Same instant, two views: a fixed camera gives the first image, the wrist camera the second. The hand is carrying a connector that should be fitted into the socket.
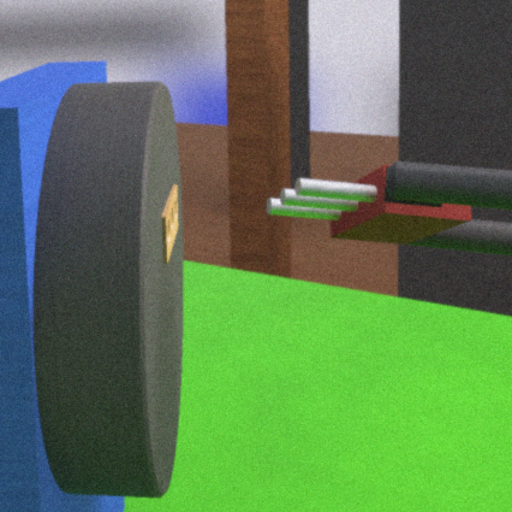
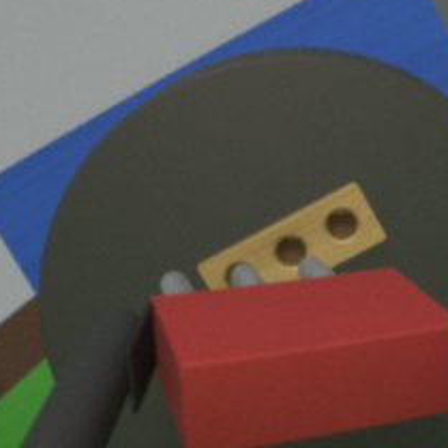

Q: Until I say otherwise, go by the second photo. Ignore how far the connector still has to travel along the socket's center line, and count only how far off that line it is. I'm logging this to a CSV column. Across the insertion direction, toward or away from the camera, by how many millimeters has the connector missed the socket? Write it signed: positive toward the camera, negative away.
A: 4.1
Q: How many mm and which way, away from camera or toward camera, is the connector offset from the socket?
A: 4.1 mm toward the camera.
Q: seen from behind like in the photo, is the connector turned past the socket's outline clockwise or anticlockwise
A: clockwise
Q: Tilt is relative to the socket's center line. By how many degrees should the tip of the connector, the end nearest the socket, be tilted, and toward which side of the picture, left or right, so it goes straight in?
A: 17° to the right
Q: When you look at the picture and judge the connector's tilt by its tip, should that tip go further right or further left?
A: The tip should go further right.
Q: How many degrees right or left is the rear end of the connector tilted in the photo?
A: 17° right.
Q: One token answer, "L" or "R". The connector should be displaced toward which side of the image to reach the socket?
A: R
